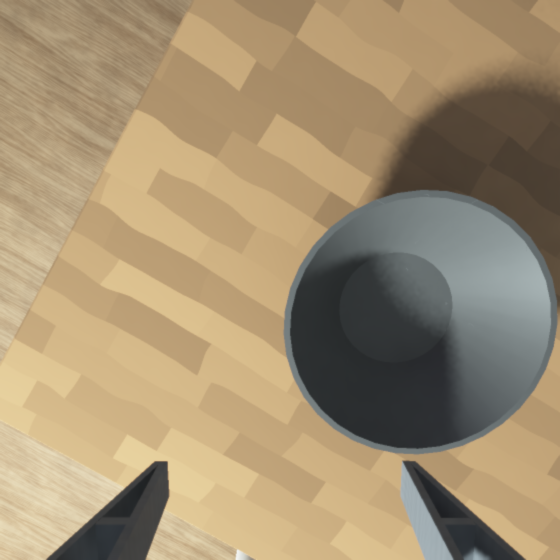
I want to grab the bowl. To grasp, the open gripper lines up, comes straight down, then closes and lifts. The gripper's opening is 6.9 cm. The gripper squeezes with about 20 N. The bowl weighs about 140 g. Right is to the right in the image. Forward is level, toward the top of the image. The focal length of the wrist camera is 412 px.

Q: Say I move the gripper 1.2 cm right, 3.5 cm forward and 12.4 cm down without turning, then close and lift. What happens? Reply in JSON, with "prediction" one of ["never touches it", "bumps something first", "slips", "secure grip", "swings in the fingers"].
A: {"prediction": "swings in the fingers"}
